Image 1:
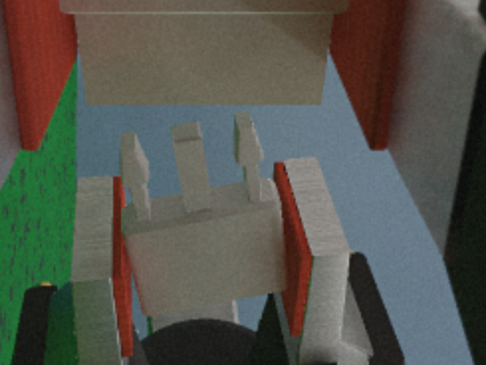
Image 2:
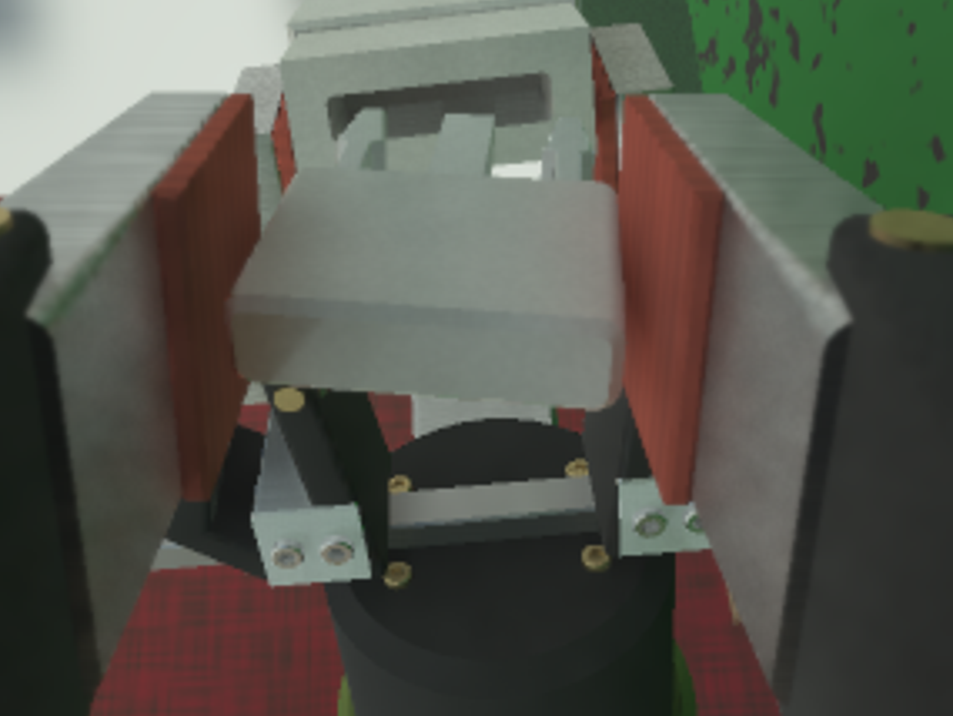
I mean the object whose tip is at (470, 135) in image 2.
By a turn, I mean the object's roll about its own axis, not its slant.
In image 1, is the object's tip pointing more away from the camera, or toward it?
Toward
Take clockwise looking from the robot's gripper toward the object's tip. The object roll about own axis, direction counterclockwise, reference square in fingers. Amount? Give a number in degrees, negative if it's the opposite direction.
+1
